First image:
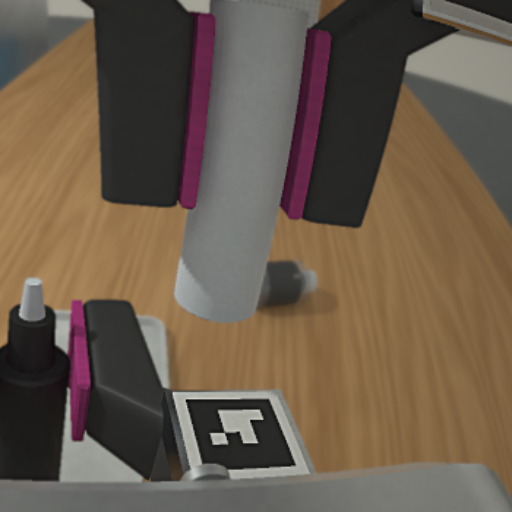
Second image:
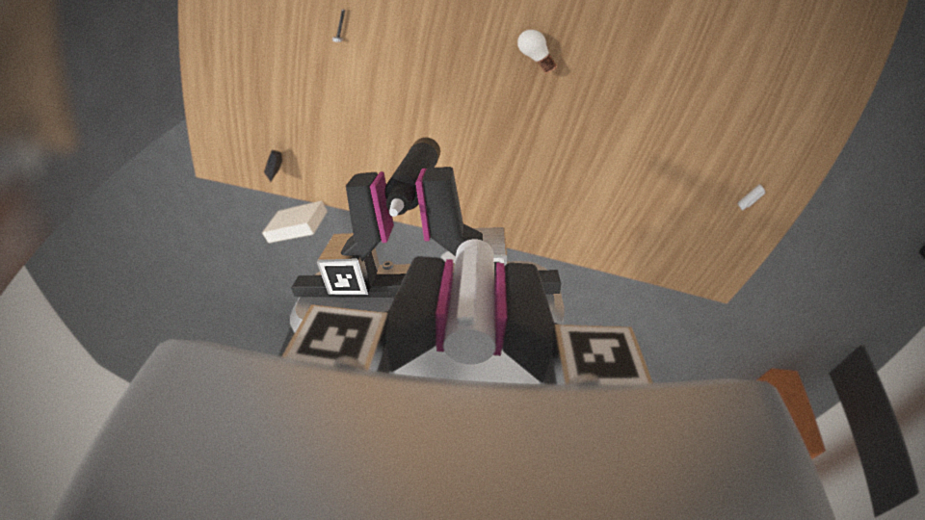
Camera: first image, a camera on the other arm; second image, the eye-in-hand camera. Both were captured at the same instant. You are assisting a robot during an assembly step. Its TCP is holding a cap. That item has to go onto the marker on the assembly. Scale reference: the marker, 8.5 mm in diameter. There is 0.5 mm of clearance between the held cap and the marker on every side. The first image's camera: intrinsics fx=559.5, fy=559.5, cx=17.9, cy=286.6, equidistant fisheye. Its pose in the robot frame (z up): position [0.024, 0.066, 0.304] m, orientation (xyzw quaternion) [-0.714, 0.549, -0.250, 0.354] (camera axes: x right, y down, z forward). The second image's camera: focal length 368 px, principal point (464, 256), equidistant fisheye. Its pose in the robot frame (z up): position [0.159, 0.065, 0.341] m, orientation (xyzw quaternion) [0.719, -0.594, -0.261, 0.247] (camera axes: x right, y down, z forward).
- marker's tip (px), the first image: (33, 281)
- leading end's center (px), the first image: (215, 300)
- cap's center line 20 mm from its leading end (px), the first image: (241, 158)
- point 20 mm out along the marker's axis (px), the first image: (36, 157)
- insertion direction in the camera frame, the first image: [-0.01, 0.87, 0.49]
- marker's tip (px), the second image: (393, 212)
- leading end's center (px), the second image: (475, 255)
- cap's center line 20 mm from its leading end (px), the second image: (472, 295)
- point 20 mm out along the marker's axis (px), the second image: (376, 245)
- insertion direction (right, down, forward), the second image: [0.05, -0.54, 0.84]
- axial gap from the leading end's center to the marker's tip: 5.2 mm
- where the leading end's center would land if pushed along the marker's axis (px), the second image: (475, 246)
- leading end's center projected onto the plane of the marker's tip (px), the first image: (208, 332)
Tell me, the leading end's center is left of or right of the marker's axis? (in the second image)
right
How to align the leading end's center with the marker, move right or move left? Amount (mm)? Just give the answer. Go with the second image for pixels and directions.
27.6 mm left
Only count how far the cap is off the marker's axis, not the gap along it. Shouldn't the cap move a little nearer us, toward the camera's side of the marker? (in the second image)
Yes
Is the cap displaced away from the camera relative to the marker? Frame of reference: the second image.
Yes
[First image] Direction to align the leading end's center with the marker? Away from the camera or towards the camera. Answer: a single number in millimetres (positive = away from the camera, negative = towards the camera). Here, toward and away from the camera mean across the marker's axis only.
8.7
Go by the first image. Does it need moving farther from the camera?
Yes.
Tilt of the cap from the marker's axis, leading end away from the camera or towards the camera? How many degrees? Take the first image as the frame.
0 deg
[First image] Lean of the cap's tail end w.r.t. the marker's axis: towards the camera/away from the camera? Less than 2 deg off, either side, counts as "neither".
neither
